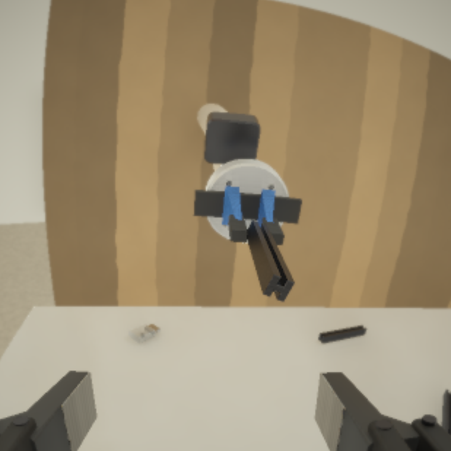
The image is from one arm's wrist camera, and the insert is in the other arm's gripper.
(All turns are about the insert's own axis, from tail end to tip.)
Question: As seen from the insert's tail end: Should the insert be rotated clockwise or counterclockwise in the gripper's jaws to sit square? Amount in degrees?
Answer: clockwise, 19 degrees
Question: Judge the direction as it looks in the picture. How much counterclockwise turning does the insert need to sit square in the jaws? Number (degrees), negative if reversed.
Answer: +19
